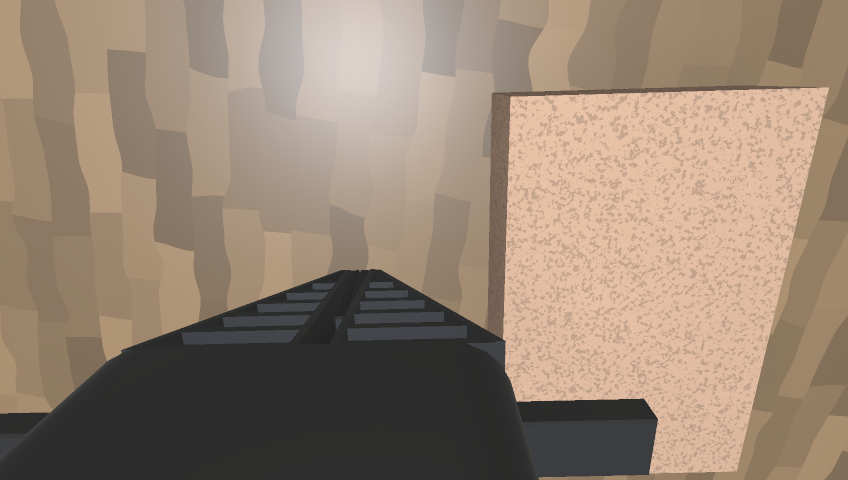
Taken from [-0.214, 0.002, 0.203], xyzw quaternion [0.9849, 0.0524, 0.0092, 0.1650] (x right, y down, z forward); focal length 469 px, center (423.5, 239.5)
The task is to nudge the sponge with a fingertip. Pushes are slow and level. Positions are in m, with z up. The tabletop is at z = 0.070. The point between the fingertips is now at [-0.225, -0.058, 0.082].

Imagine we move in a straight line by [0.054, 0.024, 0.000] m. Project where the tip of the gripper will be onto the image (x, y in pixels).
[566, 232]

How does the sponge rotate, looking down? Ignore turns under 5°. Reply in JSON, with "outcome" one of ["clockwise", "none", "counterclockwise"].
{"outcome": "clockwise"}

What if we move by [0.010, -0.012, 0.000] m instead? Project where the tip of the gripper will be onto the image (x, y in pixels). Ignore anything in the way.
[393, 332]

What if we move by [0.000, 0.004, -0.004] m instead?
[364, 275]
